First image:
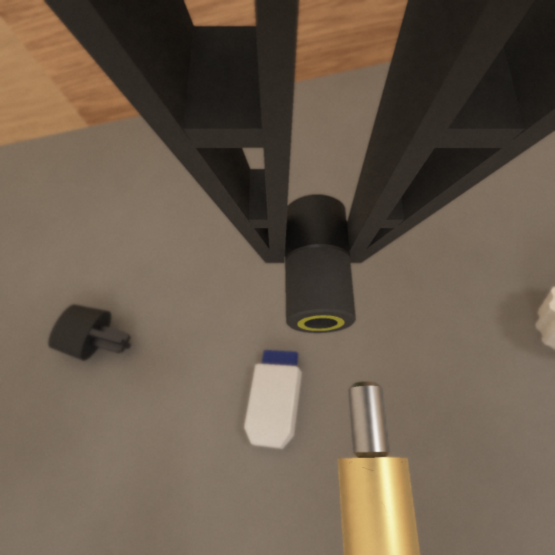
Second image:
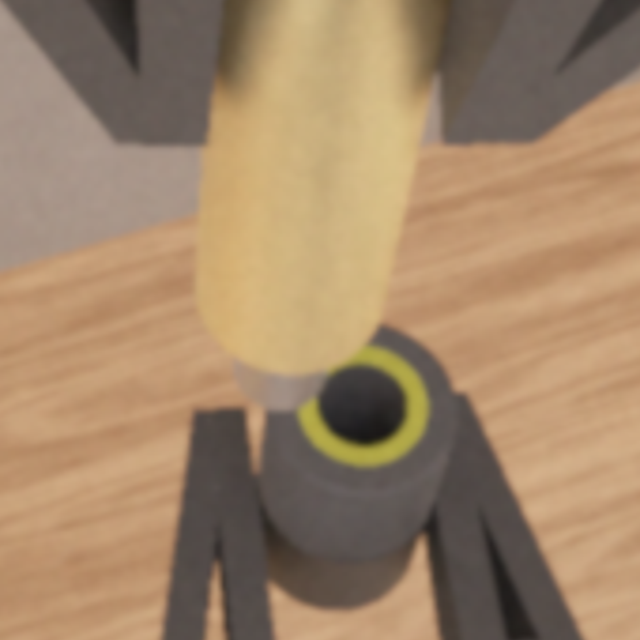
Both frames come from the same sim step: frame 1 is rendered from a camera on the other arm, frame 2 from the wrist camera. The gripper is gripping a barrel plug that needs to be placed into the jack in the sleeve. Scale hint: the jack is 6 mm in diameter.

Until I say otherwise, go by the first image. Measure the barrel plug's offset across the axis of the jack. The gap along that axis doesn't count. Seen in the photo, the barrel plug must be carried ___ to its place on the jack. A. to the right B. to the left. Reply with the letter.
B
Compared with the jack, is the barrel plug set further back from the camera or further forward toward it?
Further forward
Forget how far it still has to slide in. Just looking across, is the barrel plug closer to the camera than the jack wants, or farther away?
closer
